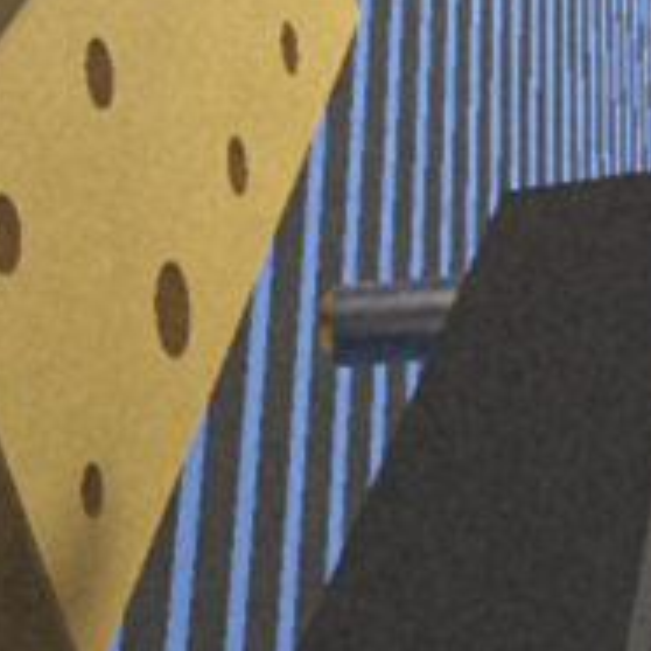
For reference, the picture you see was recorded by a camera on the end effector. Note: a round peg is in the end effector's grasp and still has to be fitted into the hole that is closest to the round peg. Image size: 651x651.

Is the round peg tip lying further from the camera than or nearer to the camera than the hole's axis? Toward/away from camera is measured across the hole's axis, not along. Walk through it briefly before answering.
Leading end at [324, 327], hole at [173, 310]
Gap along the axis ≈ 10.2 mm
Pushed straight in, it lands at [164, 345]
Its miss has a component of 10.5 px nearer to the camera
Scale that way ≈ 5.71 px/mm
Offset = 10.5 / 5.71 = 1.8 mm
=> nearer
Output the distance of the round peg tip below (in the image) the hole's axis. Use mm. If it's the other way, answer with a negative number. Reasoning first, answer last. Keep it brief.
Leading end at [324, 327], hole at [173, 310]
Gap along the axis ≈ 10.2 mm
Pushed straight in, it lands at [164, 345]
Its miss has a component of 33.9 px toward the bottom of the picture
Scale that way ≈ 15.83 px/mm
Offset = 33.9 / 15.83 = 2.1 mm
=> 2.1
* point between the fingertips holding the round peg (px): [637, 261]
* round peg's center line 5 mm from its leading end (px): [404, 321]
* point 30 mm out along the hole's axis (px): [635, 259]
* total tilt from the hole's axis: 5 deg
